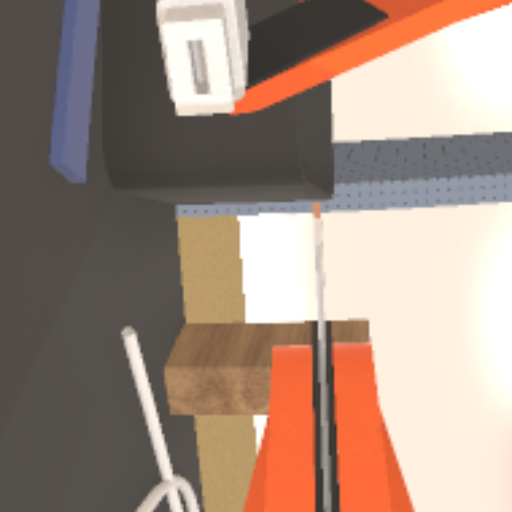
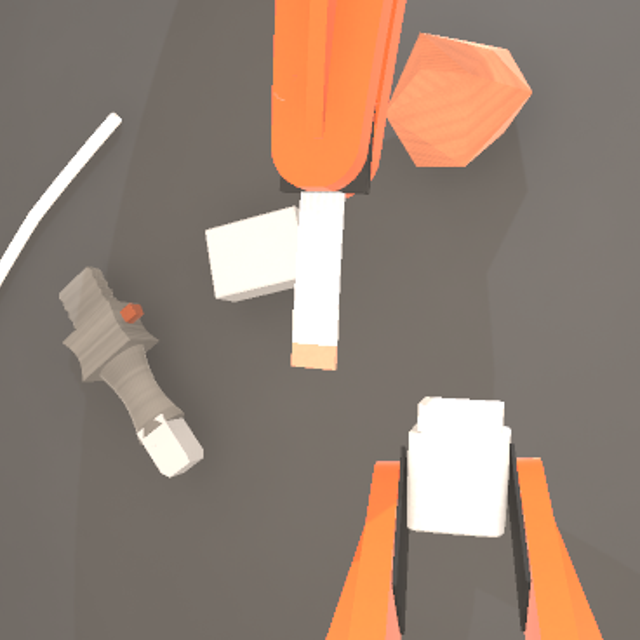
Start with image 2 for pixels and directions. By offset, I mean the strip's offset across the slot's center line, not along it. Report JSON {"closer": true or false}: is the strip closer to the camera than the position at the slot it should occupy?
{"closer": true}

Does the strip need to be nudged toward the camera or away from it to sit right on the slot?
Away from it

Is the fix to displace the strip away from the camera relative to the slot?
Yes

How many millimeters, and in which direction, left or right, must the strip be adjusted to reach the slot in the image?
26.2 mm, right

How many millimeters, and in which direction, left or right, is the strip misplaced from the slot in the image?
26.2 mm, left
